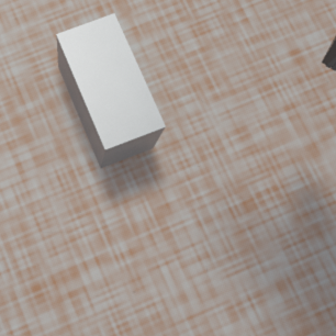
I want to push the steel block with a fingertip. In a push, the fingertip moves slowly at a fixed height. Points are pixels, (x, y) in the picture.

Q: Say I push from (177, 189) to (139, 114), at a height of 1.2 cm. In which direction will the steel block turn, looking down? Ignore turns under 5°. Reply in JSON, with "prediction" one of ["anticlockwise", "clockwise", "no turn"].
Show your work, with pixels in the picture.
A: In the picture, it goes mostly up.
The center of mass is at (107, 94).
The push's line passes right of the center of mass.
Pushing up, right of the center of mass, turns it counterclockwise.
Answer: {"prediction": "anticlockwise"}
